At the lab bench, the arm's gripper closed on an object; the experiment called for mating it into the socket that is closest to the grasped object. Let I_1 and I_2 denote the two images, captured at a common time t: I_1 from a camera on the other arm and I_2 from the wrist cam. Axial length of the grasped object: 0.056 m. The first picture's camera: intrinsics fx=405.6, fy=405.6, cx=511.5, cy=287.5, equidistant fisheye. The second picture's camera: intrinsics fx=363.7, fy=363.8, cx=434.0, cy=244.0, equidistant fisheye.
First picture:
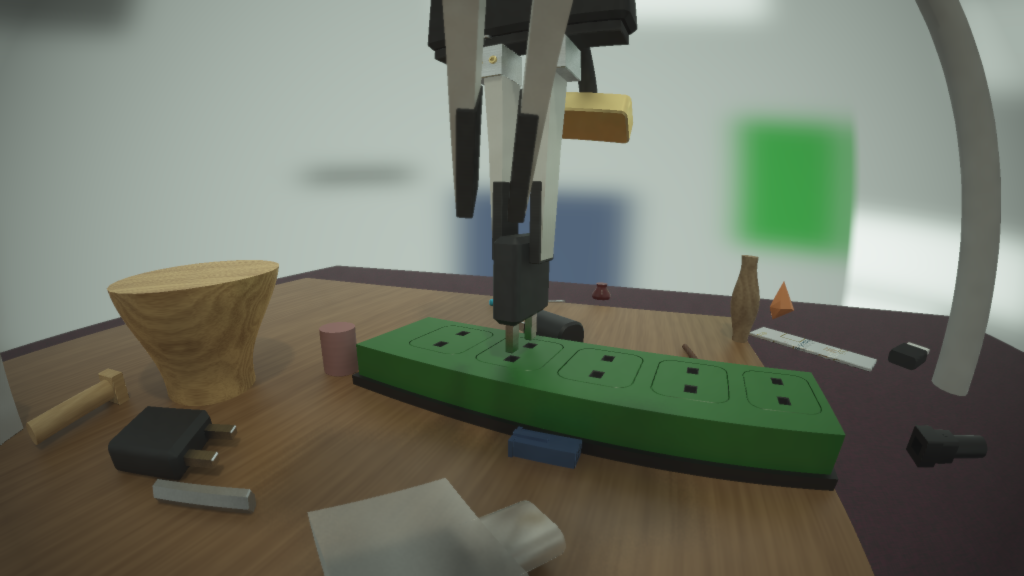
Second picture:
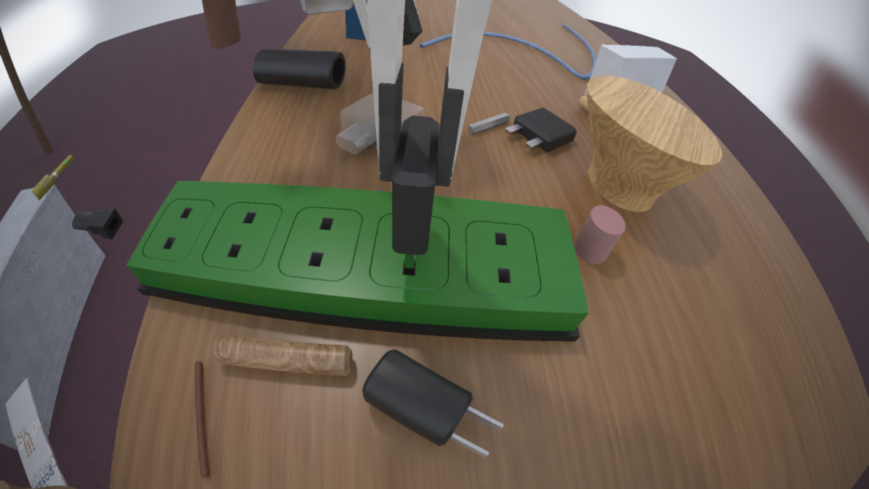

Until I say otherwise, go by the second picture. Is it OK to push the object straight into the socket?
Yes. It's lined up and straight, so slide it straight in.
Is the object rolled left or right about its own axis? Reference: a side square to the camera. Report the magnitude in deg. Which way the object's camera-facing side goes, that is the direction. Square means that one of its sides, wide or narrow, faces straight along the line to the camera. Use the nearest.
2 deg left
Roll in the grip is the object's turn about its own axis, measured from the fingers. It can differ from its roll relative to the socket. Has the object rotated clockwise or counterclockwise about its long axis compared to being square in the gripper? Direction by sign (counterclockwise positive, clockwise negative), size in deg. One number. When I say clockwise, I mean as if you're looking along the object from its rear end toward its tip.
0
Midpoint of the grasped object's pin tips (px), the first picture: (521, 344)
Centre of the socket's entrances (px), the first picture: (521, 351)
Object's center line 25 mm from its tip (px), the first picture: (522, 297)
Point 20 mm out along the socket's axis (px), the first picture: (522, 314)
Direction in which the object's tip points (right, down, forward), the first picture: [-0.01, 0.98, 0.20]
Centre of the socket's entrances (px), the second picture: (411, 248)
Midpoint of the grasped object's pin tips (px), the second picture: (411, 243)
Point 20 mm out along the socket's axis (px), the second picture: (413, 219)
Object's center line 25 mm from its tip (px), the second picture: (414, 204)
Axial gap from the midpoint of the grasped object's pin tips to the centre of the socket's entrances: 4 mm
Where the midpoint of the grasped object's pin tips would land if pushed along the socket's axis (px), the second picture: (411, 248)
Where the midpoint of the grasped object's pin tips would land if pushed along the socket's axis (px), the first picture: (521, 351)
